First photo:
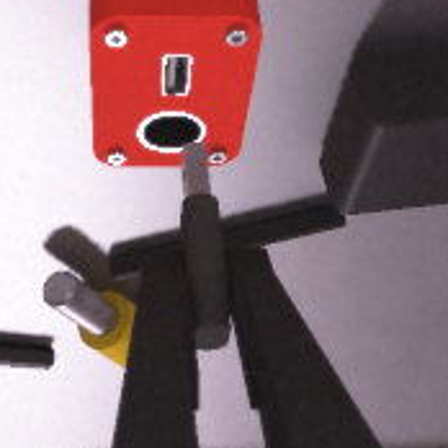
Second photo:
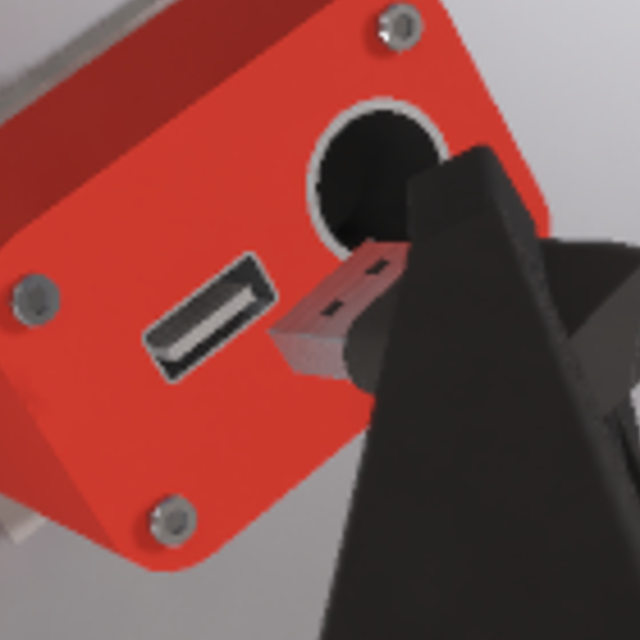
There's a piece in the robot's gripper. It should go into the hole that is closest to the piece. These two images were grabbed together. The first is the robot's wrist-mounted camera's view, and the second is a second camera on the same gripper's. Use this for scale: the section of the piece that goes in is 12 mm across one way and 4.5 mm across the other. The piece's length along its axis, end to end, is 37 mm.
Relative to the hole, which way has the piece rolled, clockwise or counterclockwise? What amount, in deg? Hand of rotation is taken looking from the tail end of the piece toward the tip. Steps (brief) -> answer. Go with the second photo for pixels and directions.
Across its tip, its midline runs from (316, 284) to (343, 327)
Matched to the hole, that would run from (316, 283) to (343, 328)
So it's rolled about 2° counterclockwise
=> Counterclockwise, 2 degrees
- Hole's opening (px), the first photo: (176, 75)
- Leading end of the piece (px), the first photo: (193, 157)
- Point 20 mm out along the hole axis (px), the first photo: (181, 153)
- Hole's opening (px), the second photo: (210, 317)
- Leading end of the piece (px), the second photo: (330, 306)
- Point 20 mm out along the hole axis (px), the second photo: (327, 350)
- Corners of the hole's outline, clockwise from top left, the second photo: (143, 336), (250, 253), (276, 298), (170, 381)
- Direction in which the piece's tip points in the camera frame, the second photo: [-0.56, 0.08, 0.83]
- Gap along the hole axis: 19.3 mm
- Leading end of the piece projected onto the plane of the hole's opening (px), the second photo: (217, 277)
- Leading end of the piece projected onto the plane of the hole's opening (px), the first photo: (187, 82)
